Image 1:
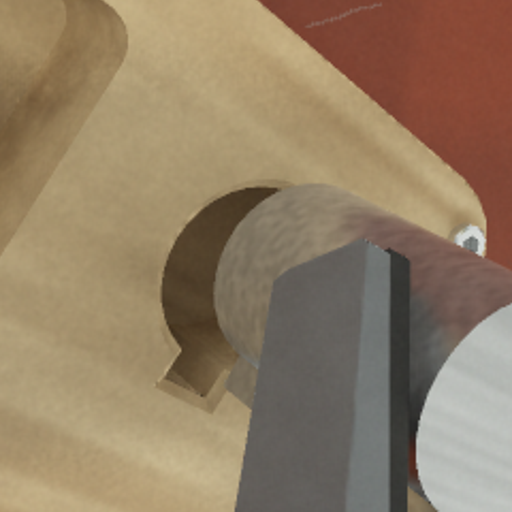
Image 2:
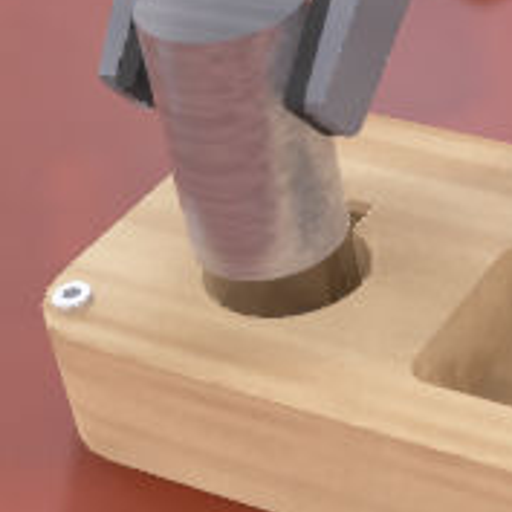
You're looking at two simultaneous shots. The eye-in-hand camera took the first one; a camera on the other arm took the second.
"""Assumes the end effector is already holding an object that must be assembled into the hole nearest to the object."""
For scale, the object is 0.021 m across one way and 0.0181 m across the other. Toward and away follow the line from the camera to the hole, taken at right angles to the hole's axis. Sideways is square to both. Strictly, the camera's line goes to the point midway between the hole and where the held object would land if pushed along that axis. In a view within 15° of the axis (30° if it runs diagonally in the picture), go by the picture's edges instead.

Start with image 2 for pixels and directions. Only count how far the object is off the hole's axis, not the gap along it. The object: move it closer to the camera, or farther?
Farther
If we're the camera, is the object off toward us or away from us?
toward us
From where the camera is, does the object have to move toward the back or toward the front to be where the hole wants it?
back
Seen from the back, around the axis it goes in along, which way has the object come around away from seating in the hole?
Counterclockwise
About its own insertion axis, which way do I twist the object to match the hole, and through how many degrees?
Clockwise, through 5 degrees.
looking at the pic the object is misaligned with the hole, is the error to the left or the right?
to the left
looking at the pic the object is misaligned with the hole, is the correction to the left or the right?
to the right
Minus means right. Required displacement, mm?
-1.6 mm
